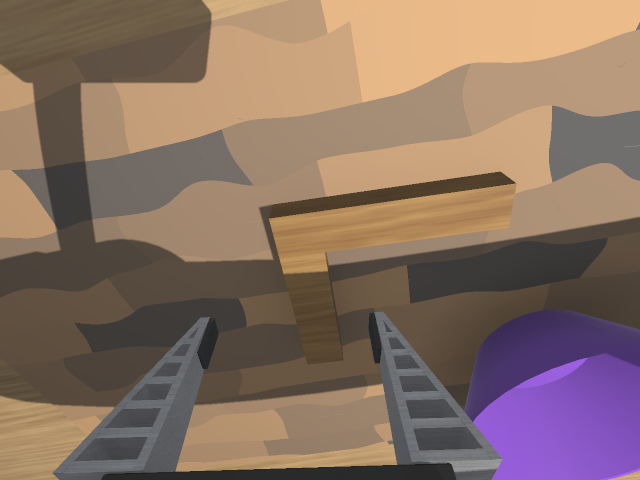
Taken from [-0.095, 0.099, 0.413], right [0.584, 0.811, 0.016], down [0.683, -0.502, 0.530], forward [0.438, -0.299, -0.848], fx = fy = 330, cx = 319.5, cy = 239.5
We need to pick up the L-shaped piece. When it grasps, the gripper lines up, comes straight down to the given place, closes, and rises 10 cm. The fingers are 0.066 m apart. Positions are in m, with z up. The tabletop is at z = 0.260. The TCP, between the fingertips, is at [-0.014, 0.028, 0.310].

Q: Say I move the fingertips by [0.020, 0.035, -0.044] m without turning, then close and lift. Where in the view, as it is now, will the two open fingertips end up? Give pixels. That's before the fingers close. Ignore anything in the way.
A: [310, 259] and [431, 255]

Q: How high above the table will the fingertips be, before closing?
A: 0.007 m

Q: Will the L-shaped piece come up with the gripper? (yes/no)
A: no

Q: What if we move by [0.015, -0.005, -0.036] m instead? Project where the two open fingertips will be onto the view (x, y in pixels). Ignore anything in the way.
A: [245, 295] and [365, 292]

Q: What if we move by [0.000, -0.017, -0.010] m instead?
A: [196, 324] and [334, 319]

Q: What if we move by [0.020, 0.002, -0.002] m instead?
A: [251, 345] and [394, 340]

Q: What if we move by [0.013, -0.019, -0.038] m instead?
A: [226, 302] and [342, 298]
